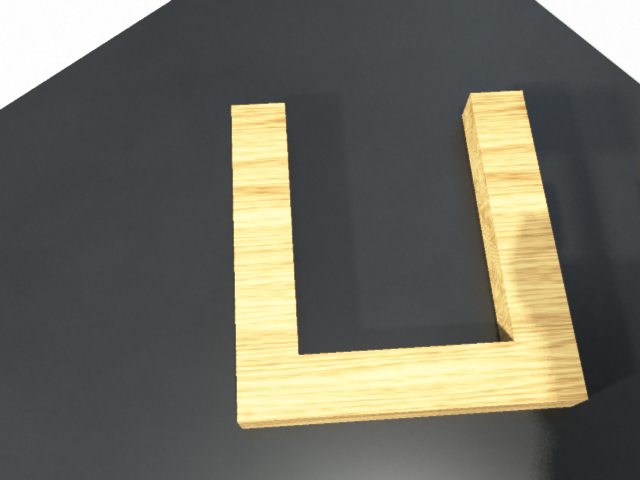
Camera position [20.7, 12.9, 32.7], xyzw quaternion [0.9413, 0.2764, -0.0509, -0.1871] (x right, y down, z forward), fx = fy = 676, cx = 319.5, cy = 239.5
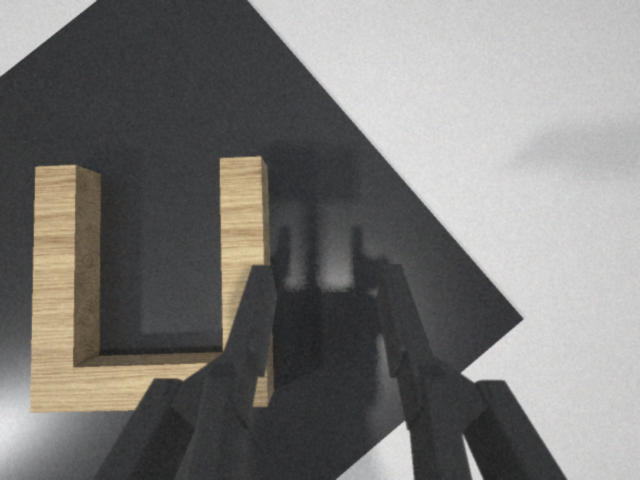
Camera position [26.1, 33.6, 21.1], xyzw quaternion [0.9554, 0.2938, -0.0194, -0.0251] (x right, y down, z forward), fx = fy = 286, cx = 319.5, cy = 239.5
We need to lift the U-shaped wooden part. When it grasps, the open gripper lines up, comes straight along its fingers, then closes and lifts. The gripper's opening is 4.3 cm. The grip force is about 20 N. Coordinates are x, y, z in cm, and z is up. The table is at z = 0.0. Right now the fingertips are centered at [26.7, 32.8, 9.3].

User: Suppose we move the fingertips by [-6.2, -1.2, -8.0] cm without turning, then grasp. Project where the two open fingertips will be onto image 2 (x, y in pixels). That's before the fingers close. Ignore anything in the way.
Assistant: [212, 235] and [273, 234]

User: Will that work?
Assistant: Yes.

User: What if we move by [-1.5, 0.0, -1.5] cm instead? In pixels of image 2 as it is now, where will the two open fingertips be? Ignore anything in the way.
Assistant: [253, 260] and [346, 260]

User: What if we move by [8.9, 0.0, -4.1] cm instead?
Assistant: [423, 369] and [504, 369]

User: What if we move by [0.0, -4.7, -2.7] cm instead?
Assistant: [231, 354] and [317, 354]

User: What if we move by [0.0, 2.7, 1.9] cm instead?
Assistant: [307, 222] and [432, 221]
